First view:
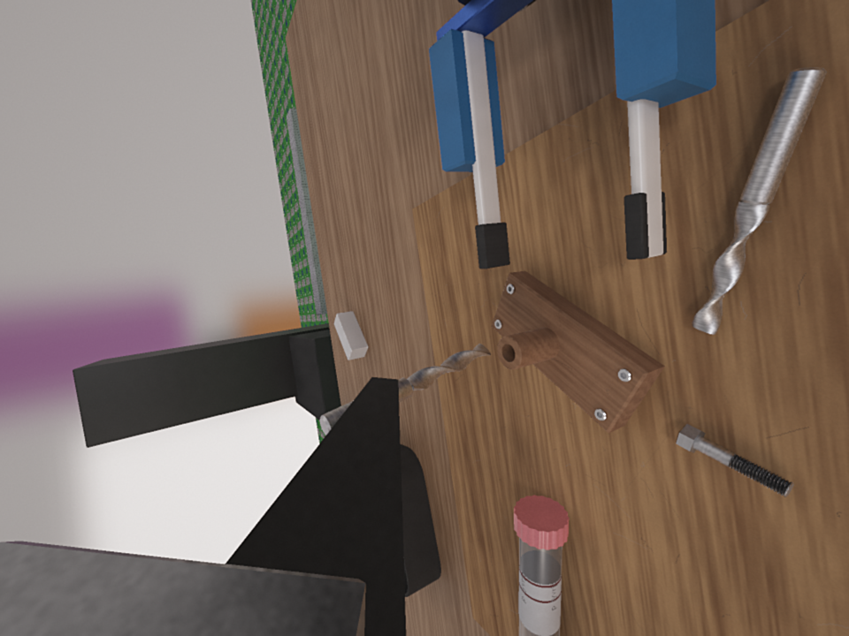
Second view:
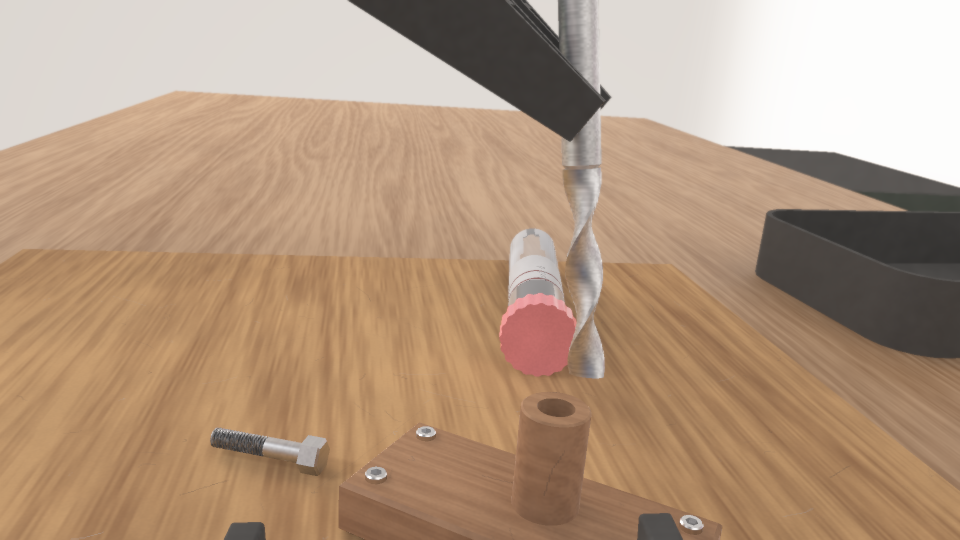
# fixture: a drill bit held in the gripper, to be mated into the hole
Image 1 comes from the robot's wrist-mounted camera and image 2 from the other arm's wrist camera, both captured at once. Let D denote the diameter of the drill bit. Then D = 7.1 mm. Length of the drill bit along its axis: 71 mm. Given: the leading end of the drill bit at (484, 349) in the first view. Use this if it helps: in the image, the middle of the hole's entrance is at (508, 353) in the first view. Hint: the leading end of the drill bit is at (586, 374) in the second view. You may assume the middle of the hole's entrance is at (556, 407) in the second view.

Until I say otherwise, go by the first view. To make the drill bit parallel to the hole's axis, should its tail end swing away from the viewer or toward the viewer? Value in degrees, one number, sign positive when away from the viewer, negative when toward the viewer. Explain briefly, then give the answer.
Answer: If it were straight, the drill bit would be seen about 52° from end-on
It's seen about 48° from end-on
Its tail end leans 52 - 48 = 4° toward the viewer, so its leading end points away from the viewer
=> 4

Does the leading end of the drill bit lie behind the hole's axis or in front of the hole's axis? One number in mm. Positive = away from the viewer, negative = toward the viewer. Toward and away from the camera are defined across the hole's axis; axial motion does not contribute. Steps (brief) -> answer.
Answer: The first view: leading end at (484, 349), hole at (508, 353)
The second view: leading end at (586, 374), hole at (556, 407)
Let g be the gap along the axis, d the offset away from the first view's camera, and s the offset downward in the first view
s ≈ -3.7 mm
In the first view it looks 8.7 mm out along the axis: 0.75 g + 0.66 d + 0.01 s = 8.7
In the second view it looks 5.0 mm across the axis (right is positive): 0.88 d - 0.48 s = 5.0
Solving: g = 8.4 mm, d = 3.7 mm
=> 3.7
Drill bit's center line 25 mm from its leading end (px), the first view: (438, 371)
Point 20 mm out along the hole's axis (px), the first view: (469, 363)
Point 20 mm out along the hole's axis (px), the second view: (567, 313)
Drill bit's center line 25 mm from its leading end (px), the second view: (583, 245)
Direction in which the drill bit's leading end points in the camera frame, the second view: [0.05, 0.98, 0.18]
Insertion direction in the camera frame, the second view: [-0.07, 0.95, 0.30]
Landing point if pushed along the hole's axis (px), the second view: (581, 414)
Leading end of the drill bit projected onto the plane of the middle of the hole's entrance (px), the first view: (500, 345)

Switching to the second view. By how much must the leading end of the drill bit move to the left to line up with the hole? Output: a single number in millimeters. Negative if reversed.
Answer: 5.0
